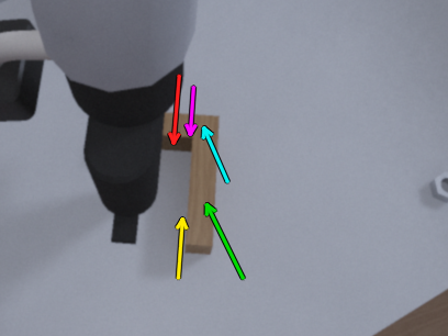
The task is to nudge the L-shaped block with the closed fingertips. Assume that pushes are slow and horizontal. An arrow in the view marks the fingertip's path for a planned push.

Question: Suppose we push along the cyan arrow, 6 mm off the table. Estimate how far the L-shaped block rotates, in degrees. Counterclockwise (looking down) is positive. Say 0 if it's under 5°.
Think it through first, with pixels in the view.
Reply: The push goes from (227, 181) to (203, 128).
In the view, it goes mostly up.
The center of mass is at (187, 165).
The push's line passes right of the center of mass.
Pushing up, right of the center of mass, turns it counterclockwise.
Answer: 8
